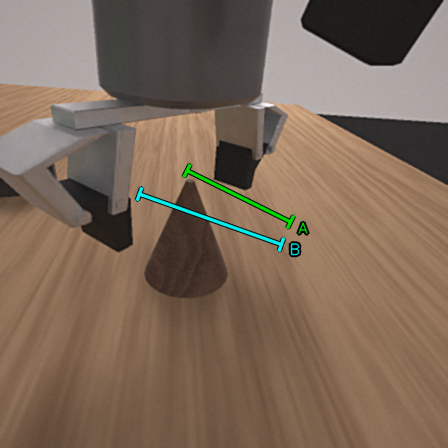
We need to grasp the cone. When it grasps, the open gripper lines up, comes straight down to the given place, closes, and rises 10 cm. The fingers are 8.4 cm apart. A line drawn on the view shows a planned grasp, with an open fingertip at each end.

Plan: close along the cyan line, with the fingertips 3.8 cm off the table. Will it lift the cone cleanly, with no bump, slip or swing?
Yes
